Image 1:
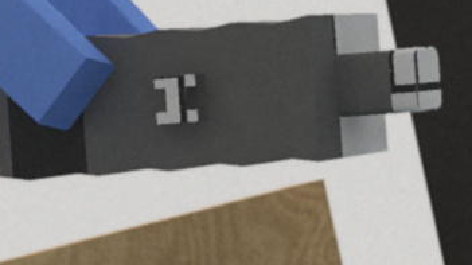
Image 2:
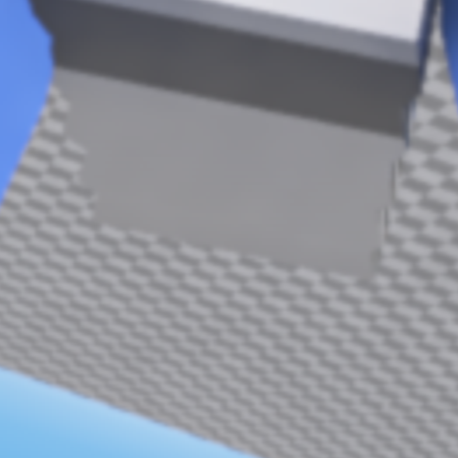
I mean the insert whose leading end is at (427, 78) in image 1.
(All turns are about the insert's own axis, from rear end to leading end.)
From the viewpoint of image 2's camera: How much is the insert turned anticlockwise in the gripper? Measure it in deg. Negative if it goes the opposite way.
-11
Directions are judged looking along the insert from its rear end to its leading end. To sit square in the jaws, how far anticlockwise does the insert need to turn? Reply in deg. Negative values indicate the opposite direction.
11
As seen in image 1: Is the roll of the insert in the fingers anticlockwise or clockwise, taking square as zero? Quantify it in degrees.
11° anticlockwise
